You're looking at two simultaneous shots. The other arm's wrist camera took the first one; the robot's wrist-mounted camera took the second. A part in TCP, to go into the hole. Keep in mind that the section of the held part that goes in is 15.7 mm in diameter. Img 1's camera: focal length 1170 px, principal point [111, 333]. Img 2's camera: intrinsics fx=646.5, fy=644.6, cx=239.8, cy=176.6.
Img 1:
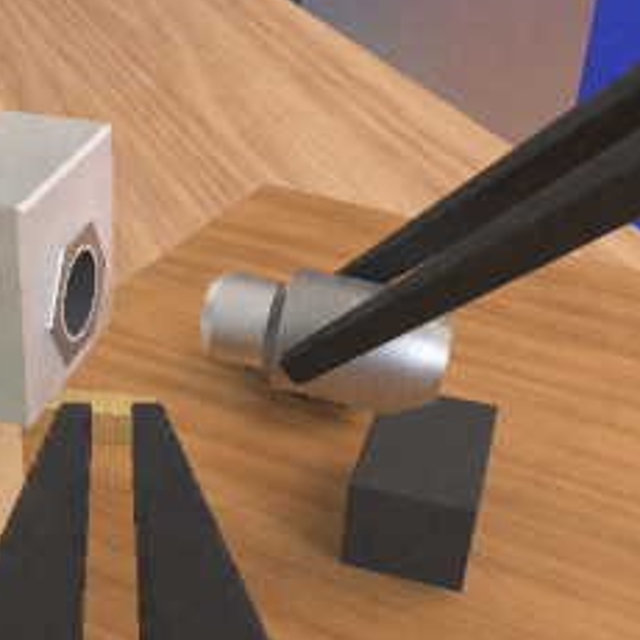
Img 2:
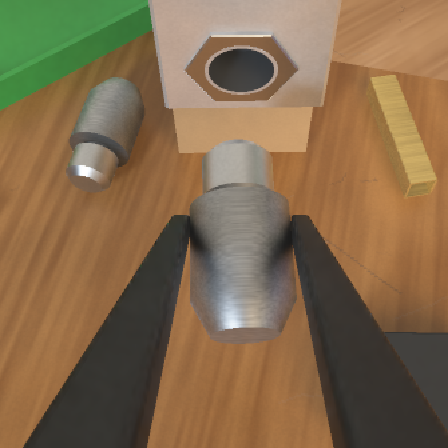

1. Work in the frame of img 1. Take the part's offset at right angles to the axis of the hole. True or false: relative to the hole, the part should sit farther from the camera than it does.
True

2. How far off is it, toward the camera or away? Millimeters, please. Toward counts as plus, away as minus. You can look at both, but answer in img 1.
+2.0 mm

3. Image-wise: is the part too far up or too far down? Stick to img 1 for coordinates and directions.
Too far up

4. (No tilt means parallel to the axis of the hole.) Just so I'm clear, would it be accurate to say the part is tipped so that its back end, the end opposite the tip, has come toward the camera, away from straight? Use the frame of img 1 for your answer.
No

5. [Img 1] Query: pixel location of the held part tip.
[207, 310]

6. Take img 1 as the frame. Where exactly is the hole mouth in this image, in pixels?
[80, 293]

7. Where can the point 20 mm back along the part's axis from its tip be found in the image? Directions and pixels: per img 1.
[319, 334]

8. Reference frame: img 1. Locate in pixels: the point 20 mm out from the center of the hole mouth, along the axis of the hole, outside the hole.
[183, 310]

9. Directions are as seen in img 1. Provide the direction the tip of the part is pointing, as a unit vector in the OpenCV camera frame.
[-0.95, -0.22, 0.24]

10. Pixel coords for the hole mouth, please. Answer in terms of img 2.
[241, 71]

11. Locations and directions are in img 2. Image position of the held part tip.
[236, 151]

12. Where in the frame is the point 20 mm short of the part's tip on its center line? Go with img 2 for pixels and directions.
[240, 234]

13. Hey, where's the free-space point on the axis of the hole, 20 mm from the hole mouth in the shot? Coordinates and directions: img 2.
[242, 137]

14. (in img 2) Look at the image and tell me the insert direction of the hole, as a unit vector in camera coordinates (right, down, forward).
[-0.01, -0.85, 0.52]

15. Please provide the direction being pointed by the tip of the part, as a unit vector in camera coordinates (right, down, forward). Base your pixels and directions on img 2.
[-0.04, -0.89, 0.45]

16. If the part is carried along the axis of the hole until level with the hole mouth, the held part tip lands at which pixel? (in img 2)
[235, 66]

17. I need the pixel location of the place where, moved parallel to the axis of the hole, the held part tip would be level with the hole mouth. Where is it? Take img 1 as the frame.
[77, 288]

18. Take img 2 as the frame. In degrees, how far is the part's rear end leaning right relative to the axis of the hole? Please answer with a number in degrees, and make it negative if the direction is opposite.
1.7

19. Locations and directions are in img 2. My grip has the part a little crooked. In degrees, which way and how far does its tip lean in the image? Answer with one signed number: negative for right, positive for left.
1.7°
